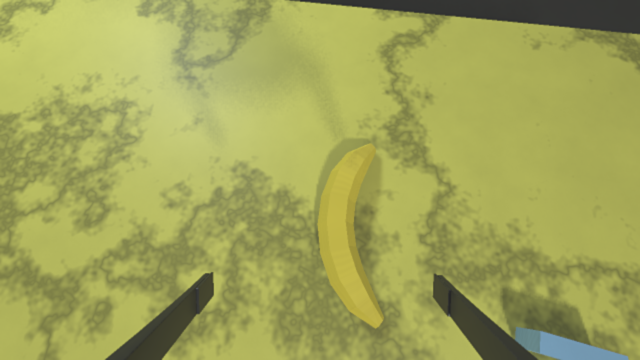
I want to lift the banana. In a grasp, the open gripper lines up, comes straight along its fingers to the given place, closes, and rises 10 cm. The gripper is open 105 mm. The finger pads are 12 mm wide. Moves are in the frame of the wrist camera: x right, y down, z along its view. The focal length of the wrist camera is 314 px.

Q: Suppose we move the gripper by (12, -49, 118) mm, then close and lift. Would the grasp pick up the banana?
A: No

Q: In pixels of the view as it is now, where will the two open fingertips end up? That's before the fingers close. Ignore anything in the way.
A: (274, 180) and (397, 181)

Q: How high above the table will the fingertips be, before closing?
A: 30 mm
